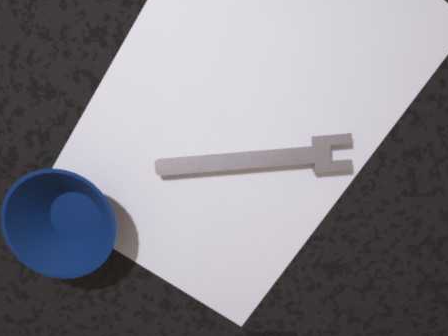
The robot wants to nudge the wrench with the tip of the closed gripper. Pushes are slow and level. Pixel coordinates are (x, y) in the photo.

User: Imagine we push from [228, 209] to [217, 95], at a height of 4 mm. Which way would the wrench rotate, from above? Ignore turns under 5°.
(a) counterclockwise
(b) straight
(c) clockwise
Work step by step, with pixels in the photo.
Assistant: In the photo, it goes mostly up.
The center of mass is at [261, 158].
The push's line passes left of the center of mass.
Pushing up, left of the center of mass, turns it clockwise.
Answer: c
